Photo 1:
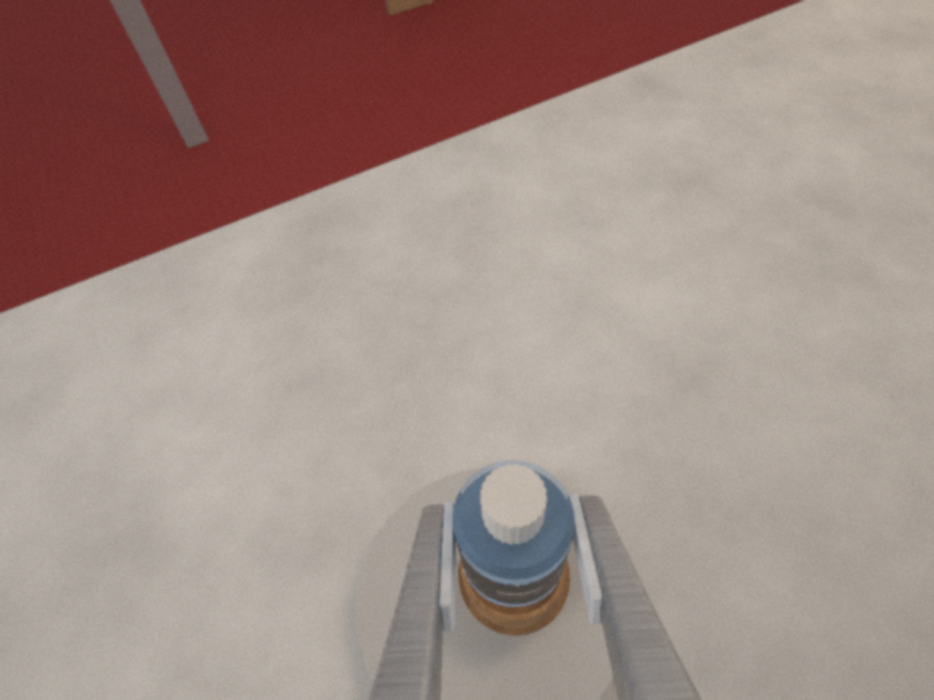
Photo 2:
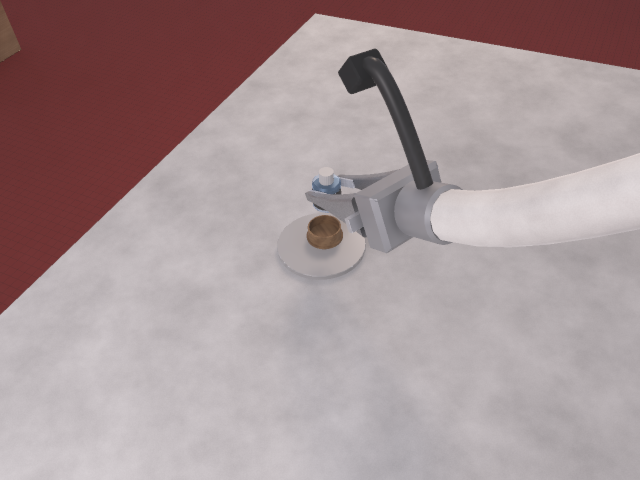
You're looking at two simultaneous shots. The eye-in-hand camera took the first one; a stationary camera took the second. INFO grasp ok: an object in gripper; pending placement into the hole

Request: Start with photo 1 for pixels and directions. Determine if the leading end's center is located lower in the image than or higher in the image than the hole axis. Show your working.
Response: Leading end at (512,552), hole at (513,562)
Gap along the axis ≈ 38.3 mm
Pushed straight in, it lands at (513,586)
Its miss has a component of 24.0 px toward the bottom of the picture
Scale that way ≈ 2.99 px/mm
Offset = 24.0 / 2.99 = 8.0 mm
Answer: Lower

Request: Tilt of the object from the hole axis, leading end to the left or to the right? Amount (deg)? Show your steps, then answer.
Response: Leading end at (512,552)
30 mm back along its center line: (513,516)
If it were straight, that would be at (511,515)
The difference has a component of 1.6 px to the right
At about 4.04 px/mm, that's 1.6 / 4.04 = 0.4 mm
Its back end leans asin(0.4 / 30) = 1° that way, so its leading end points to the left
Answer: Left, 1 degree
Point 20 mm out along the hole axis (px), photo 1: (512,544)
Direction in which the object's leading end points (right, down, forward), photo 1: [0.06, 0.58, 0.81]
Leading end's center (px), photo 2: (327,204)
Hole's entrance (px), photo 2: (324,226)
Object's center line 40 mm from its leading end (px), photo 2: (326,175)
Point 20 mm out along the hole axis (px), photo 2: (323,212)
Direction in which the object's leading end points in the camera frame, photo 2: [0.03, 0.70, 0.71]
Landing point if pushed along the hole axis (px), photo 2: (328,230)

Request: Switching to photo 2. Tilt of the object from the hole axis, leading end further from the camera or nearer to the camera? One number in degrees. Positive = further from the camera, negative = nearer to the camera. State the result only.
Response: 0

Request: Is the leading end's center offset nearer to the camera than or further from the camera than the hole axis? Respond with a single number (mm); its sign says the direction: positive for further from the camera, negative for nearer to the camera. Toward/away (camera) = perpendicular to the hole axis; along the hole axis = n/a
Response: -6.8

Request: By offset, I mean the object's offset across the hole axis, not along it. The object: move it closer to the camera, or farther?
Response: Farther
